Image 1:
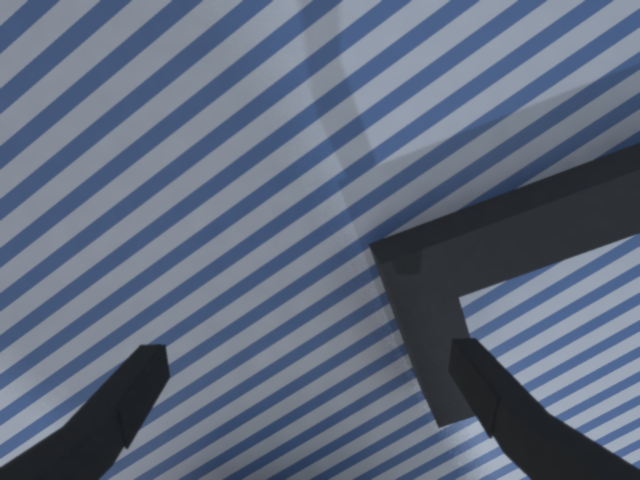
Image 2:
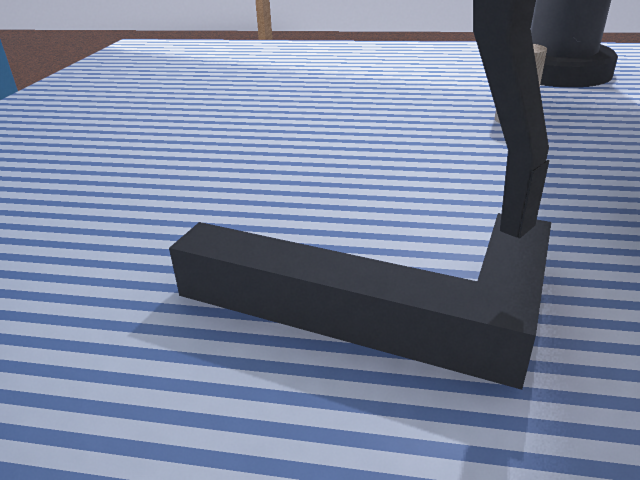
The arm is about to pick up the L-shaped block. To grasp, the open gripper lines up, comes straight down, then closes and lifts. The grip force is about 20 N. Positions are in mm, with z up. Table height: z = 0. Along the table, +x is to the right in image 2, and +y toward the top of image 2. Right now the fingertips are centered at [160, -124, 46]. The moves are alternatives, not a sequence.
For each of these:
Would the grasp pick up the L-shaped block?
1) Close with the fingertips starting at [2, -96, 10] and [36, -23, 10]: Yes.
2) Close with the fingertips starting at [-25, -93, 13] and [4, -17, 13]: No.
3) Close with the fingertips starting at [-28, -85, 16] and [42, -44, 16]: No.
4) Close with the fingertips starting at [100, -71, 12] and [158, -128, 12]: Yes.
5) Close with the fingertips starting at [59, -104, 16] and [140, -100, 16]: No.
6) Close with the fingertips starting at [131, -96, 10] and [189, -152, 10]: No.
